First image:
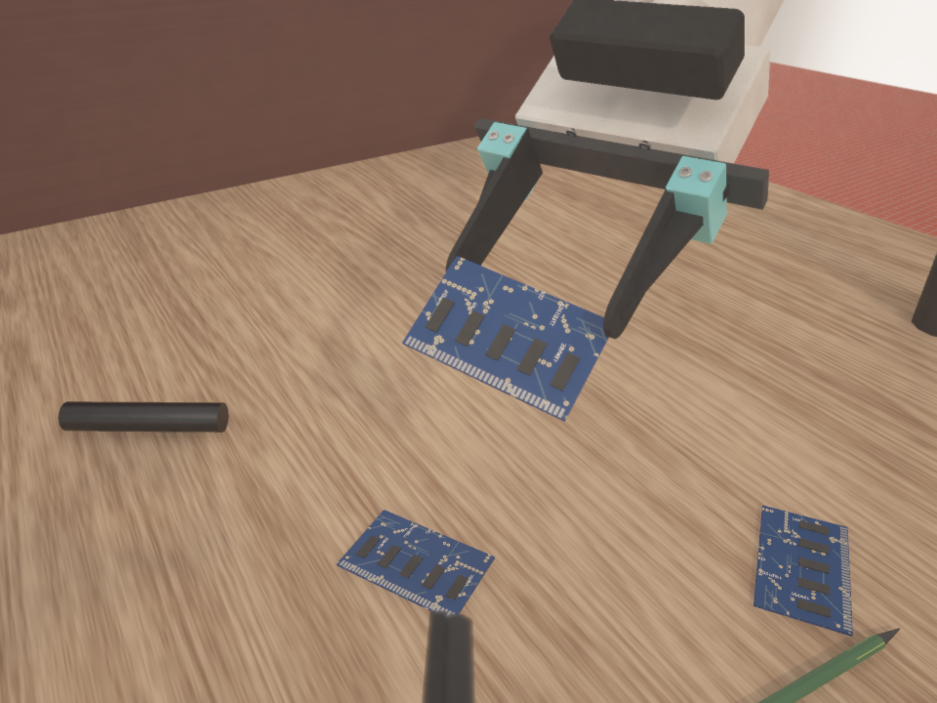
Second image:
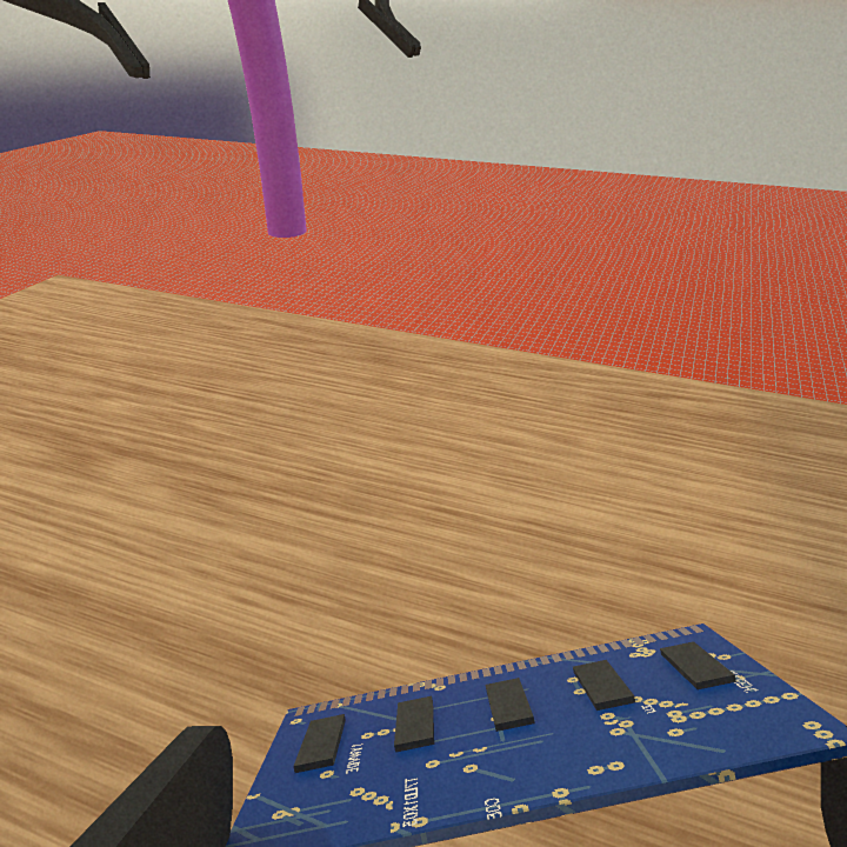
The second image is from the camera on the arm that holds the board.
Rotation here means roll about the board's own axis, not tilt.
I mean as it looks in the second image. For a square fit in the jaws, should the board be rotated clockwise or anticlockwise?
Clockwise
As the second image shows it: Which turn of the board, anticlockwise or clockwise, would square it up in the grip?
Clockwise
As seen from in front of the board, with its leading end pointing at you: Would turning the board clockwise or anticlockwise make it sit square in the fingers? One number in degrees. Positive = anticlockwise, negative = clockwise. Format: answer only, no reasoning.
+12
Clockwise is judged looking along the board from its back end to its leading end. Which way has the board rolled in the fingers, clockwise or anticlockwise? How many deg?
12 degrees anticlockwise
